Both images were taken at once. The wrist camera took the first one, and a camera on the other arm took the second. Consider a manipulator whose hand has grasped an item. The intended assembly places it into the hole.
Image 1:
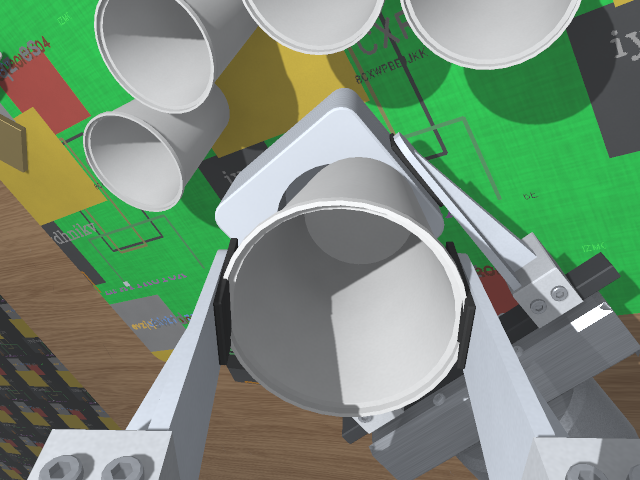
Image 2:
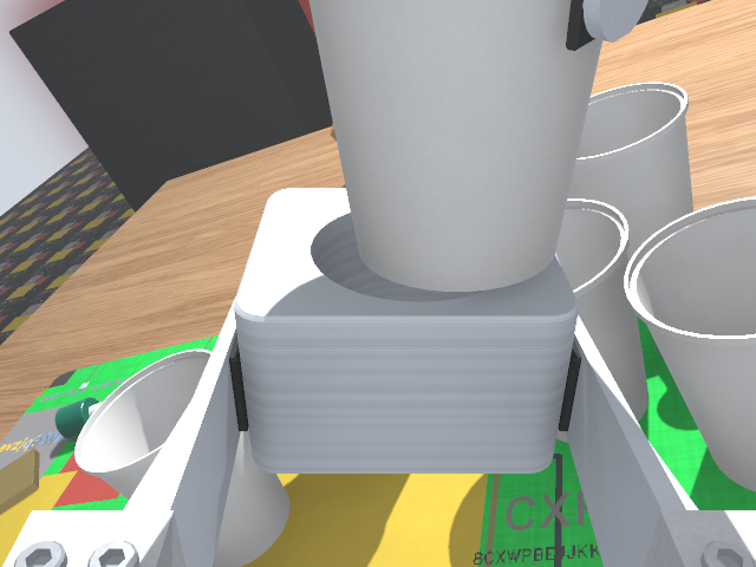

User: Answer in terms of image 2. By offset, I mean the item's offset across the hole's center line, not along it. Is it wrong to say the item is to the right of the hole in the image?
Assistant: No

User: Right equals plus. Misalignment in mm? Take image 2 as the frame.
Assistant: 8 mm

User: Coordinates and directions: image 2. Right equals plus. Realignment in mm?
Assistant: -8 mm

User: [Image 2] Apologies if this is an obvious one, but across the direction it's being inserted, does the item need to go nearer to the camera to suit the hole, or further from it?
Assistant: further

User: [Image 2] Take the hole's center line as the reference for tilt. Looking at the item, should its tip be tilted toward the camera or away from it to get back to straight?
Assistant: away

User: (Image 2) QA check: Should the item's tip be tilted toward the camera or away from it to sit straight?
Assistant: The tip should be tilted 2° away from the camera.

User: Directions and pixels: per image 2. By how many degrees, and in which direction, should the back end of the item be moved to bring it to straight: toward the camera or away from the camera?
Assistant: 2°, toward the camera

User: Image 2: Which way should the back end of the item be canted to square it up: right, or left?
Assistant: It should be canted right.

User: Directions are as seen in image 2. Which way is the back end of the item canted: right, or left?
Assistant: It's canted left.

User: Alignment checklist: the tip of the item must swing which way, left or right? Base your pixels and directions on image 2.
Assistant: left
